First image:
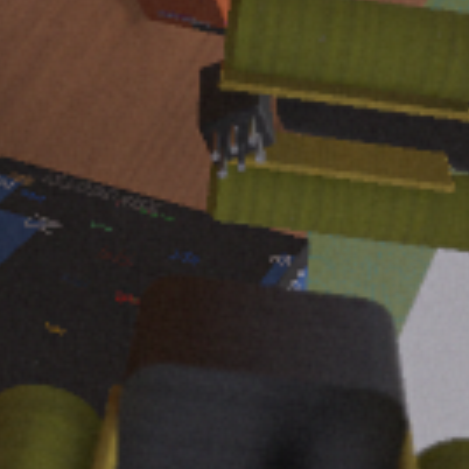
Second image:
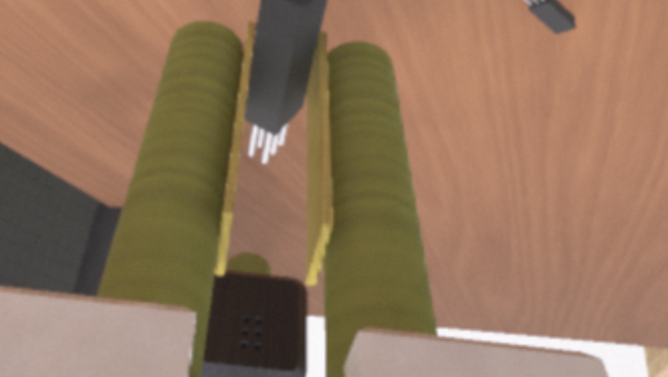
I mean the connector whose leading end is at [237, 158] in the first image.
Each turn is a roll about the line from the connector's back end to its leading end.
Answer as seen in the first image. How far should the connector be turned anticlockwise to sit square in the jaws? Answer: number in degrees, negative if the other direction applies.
-29
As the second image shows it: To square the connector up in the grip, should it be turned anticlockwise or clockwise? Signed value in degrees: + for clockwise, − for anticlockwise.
-29
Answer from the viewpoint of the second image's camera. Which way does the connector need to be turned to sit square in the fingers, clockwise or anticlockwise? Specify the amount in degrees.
anticlockwise, 29 degrees
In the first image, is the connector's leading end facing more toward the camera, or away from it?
toward
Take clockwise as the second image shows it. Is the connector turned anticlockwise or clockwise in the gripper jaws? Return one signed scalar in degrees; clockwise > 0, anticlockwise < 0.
29
